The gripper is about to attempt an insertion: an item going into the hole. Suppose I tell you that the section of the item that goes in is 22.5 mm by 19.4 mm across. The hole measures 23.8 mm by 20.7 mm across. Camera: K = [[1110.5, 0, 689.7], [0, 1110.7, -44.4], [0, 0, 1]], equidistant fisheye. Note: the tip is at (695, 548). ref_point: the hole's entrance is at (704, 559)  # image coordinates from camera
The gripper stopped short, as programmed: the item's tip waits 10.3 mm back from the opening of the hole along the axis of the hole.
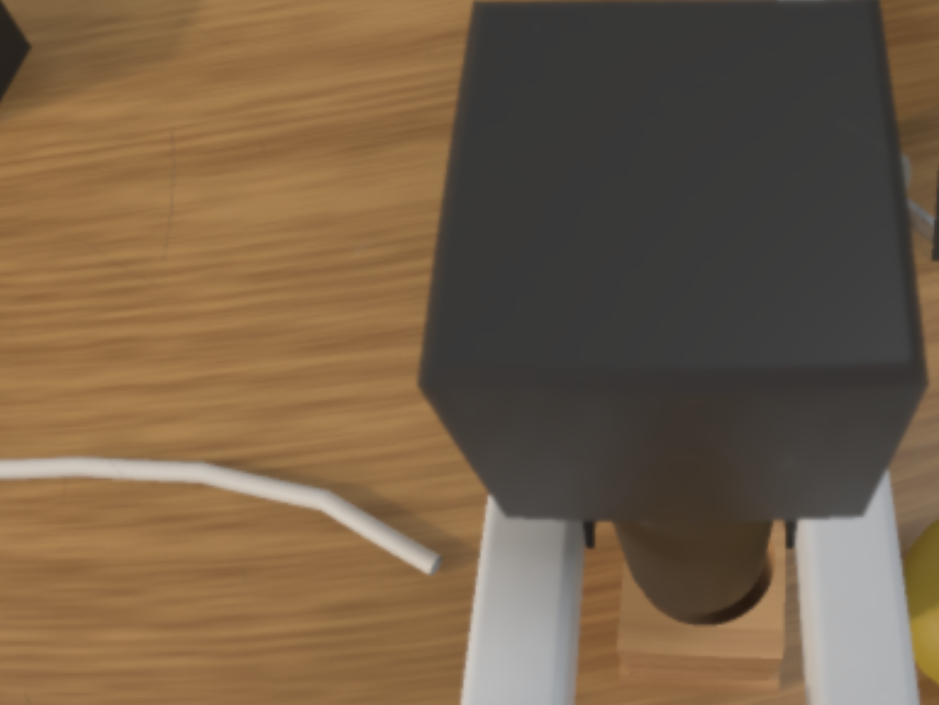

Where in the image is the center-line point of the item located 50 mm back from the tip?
(689, 442)
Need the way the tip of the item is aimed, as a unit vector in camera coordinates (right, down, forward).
[0.02, 0.68, 0.73]
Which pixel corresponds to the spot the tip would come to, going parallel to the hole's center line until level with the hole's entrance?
(696, 562)
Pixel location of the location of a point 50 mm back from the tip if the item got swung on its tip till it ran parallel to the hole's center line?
(695, 445)
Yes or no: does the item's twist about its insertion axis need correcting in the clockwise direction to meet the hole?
Yes
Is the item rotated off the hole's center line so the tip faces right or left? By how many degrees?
Right, 1 degree
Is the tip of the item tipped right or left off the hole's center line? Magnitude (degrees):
Right, 1 degree
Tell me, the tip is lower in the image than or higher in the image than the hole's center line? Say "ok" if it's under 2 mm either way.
ok
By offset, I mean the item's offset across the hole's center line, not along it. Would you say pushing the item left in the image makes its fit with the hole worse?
Yes
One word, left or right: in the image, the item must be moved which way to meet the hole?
right
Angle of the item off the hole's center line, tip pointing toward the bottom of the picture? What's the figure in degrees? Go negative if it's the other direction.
0
